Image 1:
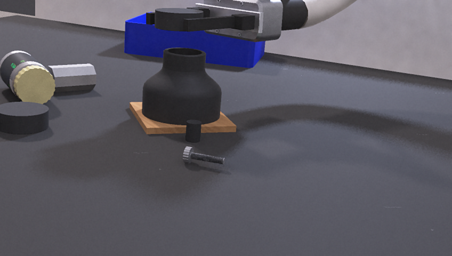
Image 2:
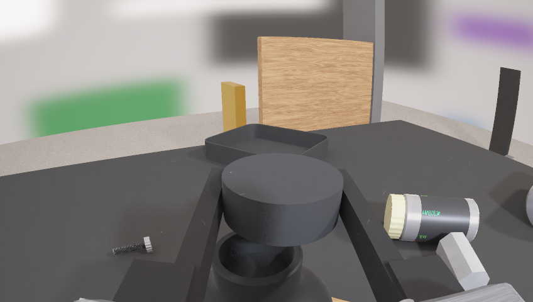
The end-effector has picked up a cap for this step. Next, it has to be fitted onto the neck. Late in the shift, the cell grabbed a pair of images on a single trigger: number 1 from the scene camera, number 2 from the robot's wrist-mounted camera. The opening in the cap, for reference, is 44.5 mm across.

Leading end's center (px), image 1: (178, 28)
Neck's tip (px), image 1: (184, 51)
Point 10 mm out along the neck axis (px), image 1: (185, 41)
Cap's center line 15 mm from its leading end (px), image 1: (179, 13)
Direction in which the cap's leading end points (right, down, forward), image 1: [-0.05, 0.96, 0.27]
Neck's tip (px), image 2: (256, 251)
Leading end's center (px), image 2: (280, 211)
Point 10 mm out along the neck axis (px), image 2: (255, 234)
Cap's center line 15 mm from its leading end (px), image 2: (282, 180)
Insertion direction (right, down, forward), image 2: [0.02, 0.94, 0.33]
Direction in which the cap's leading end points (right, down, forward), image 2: [-0.02, 0.94, 0.33]
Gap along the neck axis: 22.4 mm
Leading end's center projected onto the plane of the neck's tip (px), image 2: (280, 251)
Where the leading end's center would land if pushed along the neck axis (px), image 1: (177, 49)

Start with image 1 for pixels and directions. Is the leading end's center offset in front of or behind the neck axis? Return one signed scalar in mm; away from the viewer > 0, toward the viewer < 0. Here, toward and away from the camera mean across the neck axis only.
+8.4

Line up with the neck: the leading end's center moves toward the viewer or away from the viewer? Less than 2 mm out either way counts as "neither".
Toward

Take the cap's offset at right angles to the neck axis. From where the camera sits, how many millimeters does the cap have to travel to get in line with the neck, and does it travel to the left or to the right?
7.6 mm, to the right

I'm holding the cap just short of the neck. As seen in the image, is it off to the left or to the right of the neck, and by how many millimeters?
To the left, 7.6 mm

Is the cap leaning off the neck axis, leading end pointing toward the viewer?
Yes

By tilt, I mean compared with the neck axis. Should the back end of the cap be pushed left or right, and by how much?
Right, 2°

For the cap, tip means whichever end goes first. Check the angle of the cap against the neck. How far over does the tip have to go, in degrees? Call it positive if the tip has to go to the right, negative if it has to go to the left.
-2°

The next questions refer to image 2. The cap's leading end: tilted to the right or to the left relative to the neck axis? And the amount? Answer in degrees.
Left, 2 degrees

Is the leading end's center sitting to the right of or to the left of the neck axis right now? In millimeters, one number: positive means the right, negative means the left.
+11.3

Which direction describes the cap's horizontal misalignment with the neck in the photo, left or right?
Right
